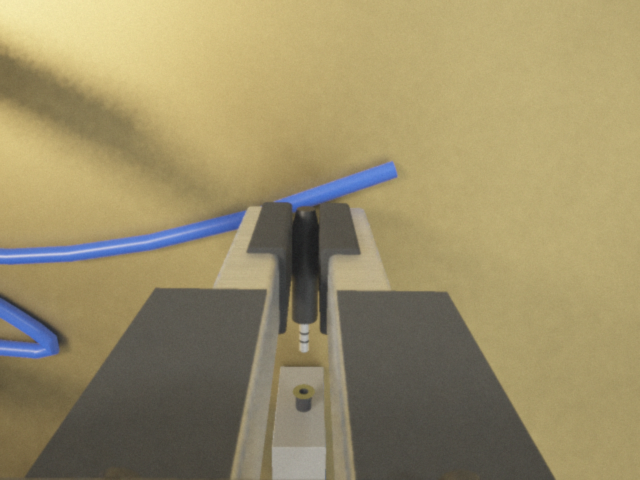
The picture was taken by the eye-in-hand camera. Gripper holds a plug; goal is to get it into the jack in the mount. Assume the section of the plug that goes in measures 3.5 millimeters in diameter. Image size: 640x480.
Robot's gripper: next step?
It's lined up and straight, so guide it straight in.
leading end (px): (304, 350)
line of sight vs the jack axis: 51°
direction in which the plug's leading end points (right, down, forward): [-0.02, 0.93, 0.36]
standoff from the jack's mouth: 18.7 mm
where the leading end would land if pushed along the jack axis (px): (303, 391)
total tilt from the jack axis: 0°
